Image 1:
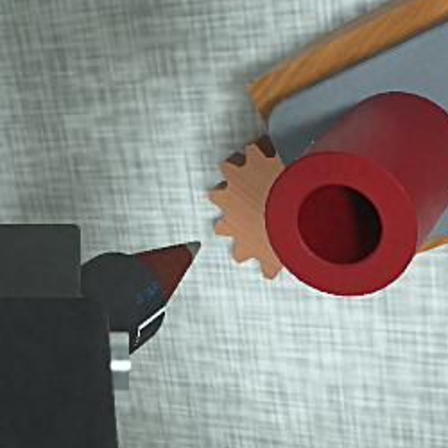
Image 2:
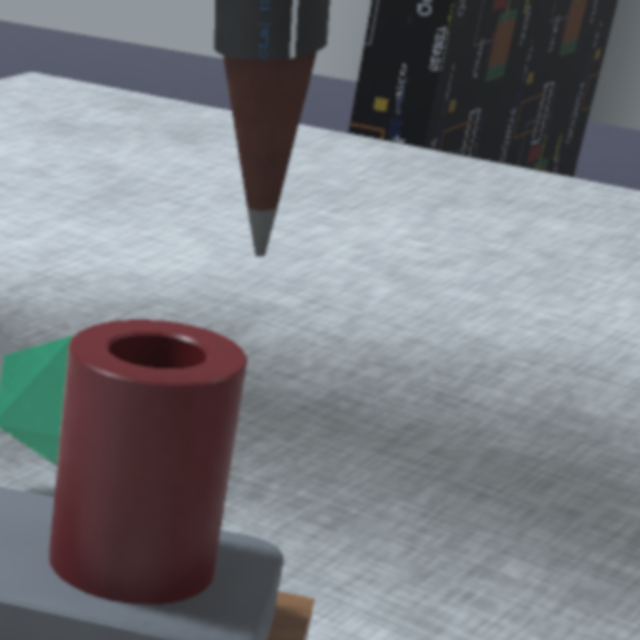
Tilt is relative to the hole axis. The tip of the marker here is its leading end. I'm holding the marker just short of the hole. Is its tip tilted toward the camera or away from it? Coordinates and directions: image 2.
Away from the camera.
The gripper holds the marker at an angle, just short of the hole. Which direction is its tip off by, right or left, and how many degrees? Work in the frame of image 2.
Right, 6 degrees
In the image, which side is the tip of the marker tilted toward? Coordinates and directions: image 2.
Right
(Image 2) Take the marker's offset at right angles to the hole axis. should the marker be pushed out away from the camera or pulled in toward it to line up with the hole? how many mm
pushed out away from the camera, 13.1 mm
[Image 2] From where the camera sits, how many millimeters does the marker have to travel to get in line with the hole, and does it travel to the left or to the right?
13.6 mm, to the left
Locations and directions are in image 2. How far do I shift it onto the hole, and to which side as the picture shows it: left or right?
13.6 mm to the left
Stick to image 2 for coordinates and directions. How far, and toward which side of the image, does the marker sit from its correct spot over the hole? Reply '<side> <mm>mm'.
right 13.6mm
